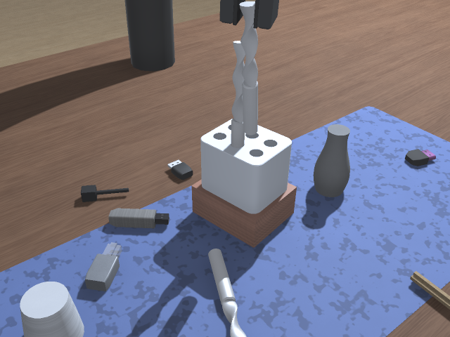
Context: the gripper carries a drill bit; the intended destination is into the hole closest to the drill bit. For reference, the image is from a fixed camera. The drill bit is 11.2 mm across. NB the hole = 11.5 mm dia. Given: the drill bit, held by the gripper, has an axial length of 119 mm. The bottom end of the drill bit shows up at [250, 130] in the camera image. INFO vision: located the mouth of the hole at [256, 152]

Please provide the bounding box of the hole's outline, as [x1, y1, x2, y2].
[249, 149, 263, 156]
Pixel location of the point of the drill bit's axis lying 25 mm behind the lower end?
[250, 109]
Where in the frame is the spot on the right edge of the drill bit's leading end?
[256, 130]
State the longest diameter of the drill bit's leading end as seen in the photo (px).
11
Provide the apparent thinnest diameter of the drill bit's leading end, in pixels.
9
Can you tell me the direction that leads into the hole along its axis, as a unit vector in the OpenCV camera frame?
[-0.01, 0.82, 0.57]
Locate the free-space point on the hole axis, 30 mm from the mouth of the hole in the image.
[258, 120]
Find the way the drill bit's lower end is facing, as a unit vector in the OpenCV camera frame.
[0.06, 0.58, 0.81]
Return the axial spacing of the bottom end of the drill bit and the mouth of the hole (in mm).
21
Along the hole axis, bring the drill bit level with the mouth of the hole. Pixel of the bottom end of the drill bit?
[249, 152]
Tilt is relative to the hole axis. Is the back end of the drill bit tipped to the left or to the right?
left
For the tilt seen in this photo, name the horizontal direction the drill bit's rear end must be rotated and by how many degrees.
Right, 2°
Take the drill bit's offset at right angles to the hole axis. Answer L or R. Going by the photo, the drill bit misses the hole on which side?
L
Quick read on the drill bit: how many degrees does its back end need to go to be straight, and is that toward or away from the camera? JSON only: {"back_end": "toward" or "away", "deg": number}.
{"back_end": "away", "deg": 20}
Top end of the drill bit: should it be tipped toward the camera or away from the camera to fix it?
away
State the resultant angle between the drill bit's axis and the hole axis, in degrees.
20
